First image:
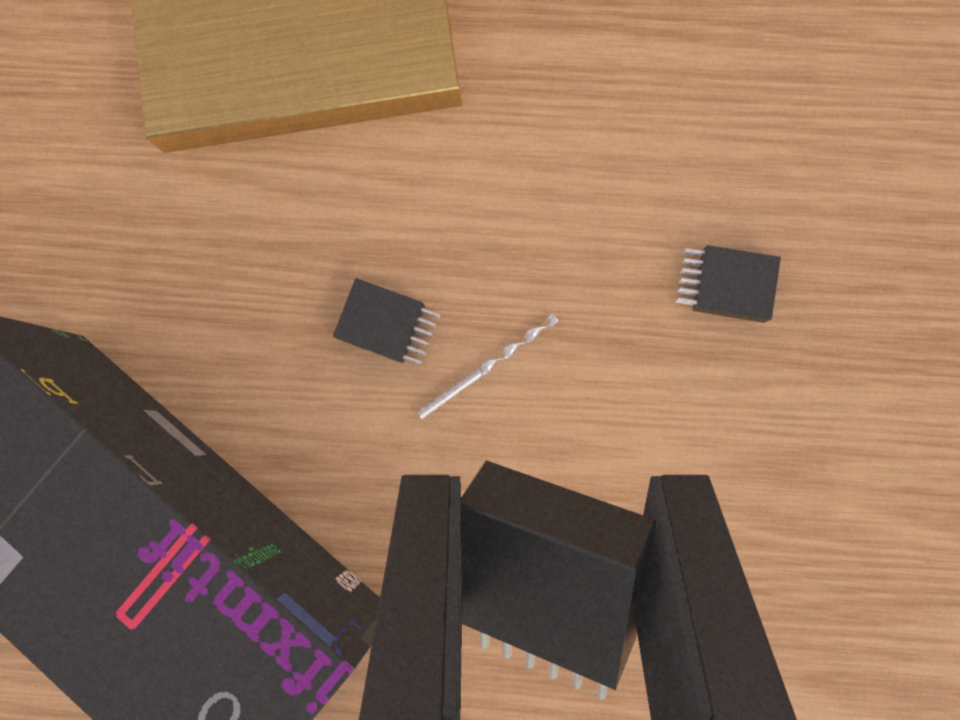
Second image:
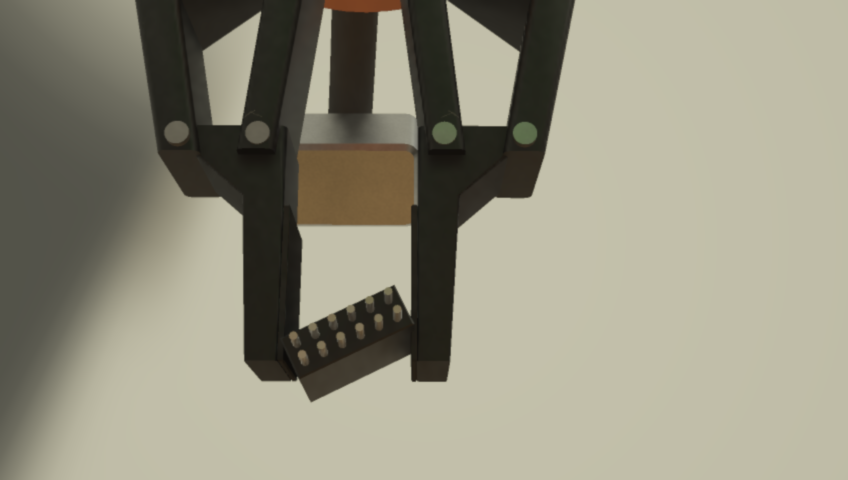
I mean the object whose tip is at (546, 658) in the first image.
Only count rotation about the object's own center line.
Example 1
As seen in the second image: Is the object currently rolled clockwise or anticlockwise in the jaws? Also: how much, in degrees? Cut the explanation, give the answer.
26° anticlockwise
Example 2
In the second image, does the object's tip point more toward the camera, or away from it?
toward
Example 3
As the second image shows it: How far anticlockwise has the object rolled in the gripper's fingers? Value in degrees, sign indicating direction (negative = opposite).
26
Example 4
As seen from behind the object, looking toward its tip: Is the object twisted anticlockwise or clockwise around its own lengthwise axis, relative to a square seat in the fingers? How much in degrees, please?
26° clockwise
